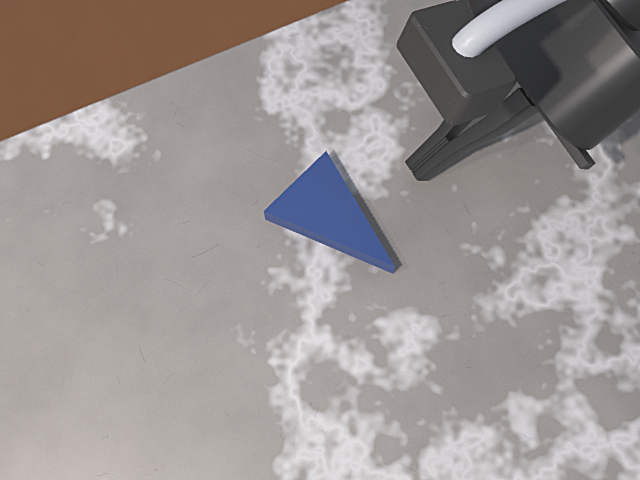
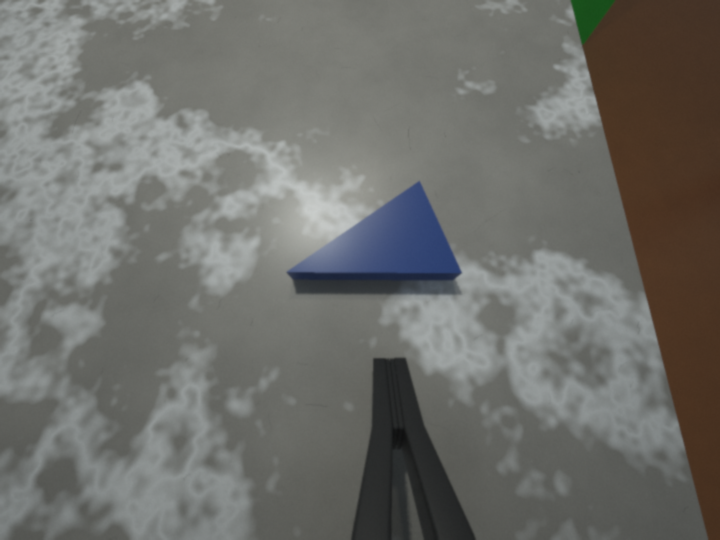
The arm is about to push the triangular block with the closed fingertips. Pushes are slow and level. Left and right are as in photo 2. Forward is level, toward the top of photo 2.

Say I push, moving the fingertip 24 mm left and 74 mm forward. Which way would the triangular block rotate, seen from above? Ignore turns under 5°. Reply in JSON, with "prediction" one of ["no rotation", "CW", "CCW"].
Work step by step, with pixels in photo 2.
The push goes from [388, 368] to [340, 223].
In photo 2, it goes mostly up.
The center of mass is at [388, 244].
The push's line passes left of the center of mass.
Pushing up, left of the center of mass, turns it clockwise.
Answer: {"prediction": "CW"}

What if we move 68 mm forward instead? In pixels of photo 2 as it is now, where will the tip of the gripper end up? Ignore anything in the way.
[384, 234]

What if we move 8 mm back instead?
[389, 386]

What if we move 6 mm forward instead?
[388, 354]

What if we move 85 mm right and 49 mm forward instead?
[549, 267]
